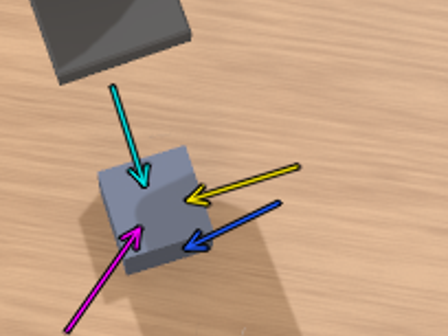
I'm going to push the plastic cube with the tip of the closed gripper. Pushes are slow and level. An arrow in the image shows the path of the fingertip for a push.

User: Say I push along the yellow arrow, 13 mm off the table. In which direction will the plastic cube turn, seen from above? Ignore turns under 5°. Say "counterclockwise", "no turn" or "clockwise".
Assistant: no turn

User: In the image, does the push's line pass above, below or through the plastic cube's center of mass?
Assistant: Through it

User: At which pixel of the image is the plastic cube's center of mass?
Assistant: (155, 211)

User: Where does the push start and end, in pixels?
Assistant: From (297, 166) to (188, 200)
